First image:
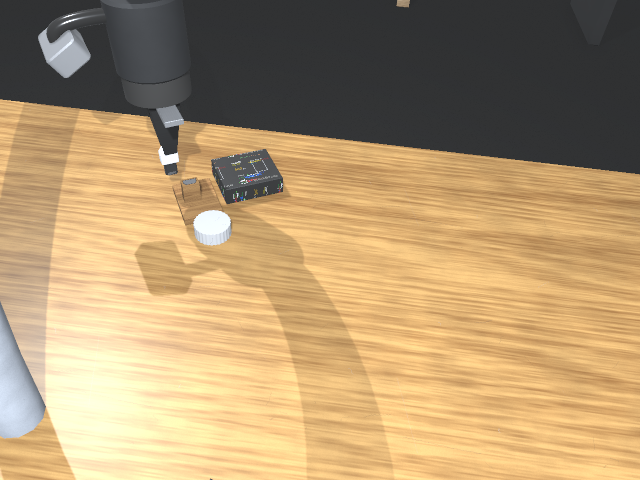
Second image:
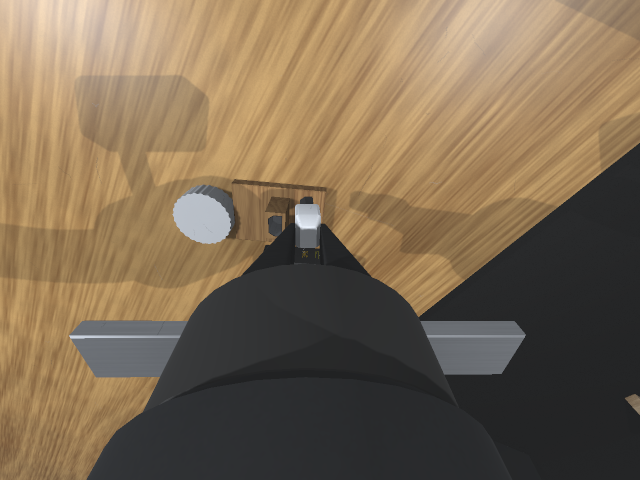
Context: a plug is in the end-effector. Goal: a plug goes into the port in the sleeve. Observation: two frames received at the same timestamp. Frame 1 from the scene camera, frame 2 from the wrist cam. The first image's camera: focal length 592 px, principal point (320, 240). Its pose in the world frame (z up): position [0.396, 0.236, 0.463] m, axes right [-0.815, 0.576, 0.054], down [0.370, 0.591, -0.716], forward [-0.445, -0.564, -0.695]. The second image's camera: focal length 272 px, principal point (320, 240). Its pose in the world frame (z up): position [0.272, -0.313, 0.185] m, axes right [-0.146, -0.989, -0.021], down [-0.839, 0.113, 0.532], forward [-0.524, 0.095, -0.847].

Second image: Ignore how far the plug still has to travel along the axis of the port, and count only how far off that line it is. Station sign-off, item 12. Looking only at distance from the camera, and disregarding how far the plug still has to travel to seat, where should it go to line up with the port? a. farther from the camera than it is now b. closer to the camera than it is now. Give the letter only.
a
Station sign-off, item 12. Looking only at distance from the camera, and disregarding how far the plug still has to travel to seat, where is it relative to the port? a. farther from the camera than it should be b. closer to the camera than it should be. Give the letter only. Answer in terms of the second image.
b
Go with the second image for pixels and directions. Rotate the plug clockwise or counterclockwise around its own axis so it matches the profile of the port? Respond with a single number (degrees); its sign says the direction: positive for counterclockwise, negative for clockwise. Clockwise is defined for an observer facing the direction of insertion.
-3
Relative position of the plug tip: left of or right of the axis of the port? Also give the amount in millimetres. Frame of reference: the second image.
right, 16 mm
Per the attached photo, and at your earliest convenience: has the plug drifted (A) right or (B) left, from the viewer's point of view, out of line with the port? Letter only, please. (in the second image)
A
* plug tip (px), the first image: (171, 173)
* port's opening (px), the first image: (189, 181)
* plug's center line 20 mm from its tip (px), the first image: (169, 158)
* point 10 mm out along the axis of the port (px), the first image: (188, 174)
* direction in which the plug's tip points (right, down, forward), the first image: [-0.01, 0.77, 0.63]
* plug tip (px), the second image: (306, 207)
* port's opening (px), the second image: (275, 226)
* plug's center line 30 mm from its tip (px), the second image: (307, 232)
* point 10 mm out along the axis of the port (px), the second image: (272, 234)
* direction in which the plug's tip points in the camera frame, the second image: [-0.07, -0.53, 0.84]
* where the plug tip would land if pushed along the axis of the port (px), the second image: (306, 205)
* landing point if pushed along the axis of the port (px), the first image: (172, 174)
